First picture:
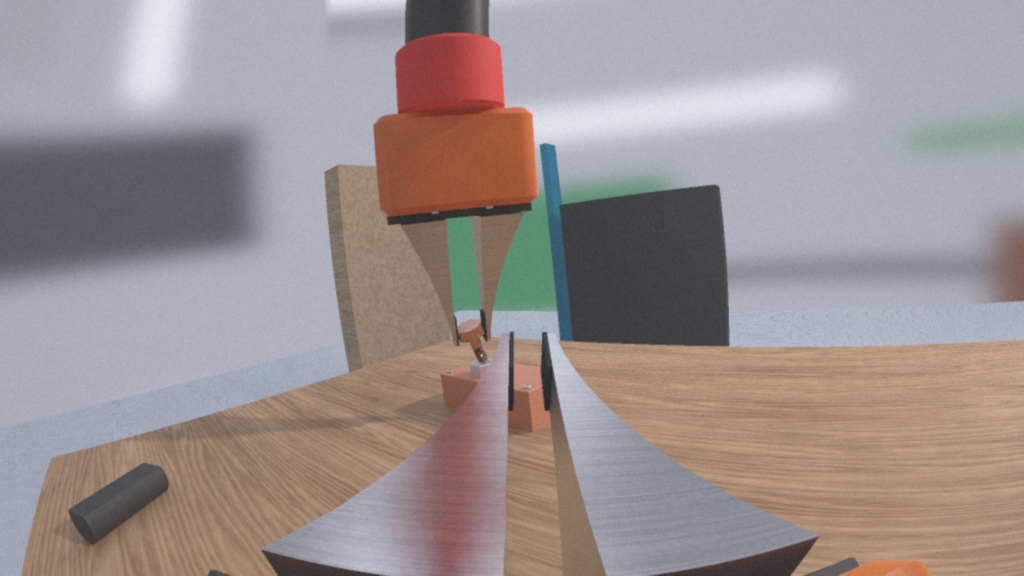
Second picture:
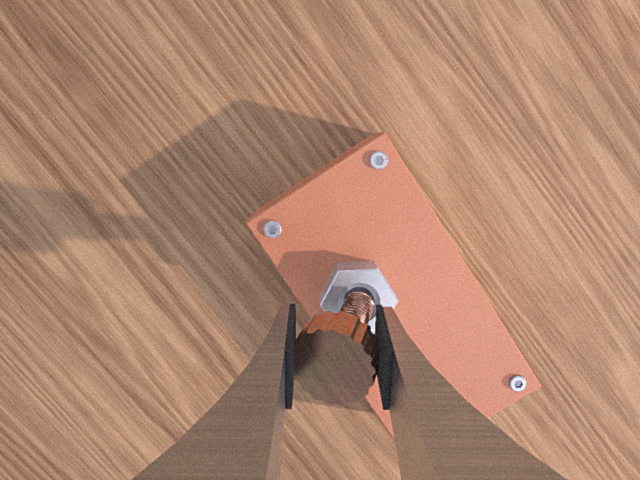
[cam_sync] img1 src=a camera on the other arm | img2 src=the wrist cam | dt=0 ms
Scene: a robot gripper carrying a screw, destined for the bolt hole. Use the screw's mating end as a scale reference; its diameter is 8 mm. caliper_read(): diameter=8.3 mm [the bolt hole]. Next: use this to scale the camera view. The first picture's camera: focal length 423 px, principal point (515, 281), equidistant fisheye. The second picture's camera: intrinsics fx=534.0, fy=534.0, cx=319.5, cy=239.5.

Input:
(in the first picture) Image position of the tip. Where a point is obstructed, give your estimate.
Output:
(483, 359)
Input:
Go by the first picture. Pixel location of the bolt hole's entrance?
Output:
(483, 361)
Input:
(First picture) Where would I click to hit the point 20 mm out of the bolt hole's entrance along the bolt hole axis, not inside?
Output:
(479, 334)
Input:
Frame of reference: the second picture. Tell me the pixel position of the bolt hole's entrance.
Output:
(359, 303)
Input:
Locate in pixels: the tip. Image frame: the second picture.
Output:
(359, 304)
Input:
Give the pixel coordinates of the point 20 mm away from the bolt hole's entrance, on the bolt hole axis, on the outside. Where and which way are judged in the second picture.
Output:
(366, 329)
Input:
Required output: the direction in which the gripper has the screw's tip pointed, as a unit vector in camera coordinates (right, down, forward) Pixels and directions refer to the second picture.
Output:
[0.28, -0.36, 0.89]
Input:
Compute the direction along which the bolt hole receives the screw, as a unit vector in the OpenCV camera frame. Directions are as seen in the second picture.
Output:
[-0.01, -0.18, 0.98]
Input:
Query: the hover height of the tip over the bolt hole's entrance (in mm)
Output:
1.4
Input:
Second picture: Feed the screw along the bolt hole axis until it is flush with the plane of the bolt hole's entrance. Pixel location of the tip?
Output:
(359, 303)
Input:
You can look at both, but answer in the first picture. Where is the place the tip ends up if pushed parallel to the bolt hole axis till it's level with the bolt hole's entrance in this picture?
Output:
(483, 361)
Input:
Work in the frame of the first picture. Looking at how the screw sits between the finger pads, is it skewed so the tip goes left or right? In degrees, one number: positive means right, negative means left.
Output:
16.2
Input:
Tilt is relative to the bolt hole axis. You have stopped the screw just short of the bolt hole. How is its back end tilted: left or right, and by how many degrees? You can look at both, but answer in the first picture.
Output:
Left, 14.3°
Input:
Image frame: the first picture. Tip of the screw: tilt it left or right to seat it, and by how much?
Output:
Left by 14.3°
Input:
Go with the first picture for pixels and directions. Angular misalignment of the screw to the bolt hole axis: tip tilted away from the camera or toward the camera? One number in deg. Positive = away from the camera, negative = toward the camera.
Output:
13.9
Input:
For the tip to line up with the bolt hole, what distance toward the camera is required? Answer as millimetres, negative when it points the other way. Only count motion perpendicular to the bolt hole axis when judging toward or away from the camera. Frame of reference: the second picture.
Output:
-0.1
